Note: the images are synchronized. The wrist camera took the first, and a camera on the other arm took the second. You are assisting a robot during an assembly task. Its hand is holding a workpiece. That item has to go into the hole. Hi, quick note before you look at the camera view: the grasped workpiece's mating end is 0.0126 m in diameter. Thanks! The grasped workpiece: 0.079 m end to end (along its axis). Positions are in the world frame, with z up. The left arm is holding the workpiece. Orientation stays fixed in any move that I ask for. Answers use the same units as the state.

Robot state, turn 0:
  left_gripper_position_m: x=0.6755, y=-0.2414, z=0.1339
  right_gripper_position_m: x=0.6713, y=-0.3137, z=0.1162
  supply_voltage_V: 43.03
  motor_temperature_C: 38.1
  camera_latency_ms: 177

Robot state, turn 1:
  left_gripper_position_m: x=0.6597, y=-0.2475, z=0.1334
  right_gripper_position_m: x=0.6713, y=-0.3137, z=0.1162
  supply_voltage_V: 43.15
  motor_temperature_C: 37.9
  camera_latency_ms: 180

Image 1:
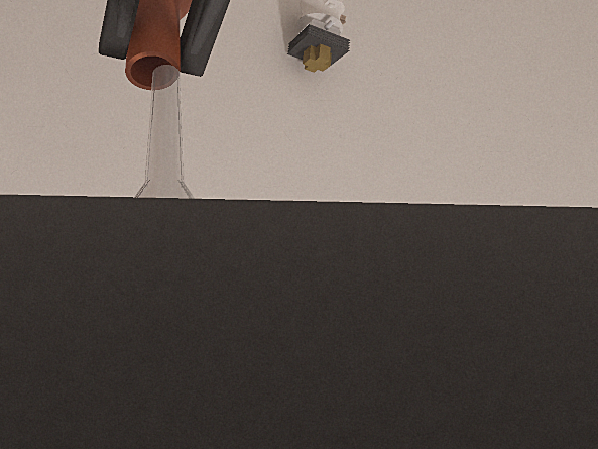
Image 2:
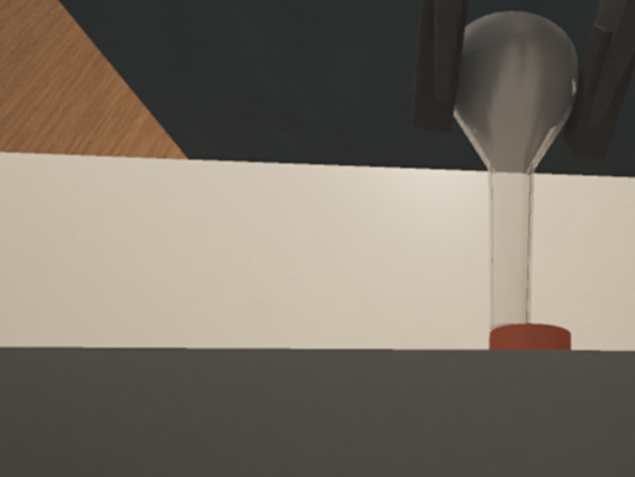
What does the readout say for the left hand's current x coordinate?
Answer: 0.6597
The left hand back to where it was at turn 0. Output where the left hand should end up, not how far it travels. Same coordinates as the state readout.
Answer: x=0.6755, y=-0.2414, z=0.1339
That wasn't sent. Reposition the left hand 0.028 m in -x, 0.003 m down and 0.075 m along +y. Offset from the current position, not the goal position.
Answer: x=-0.0280, y=0.0750, z=-0.0030
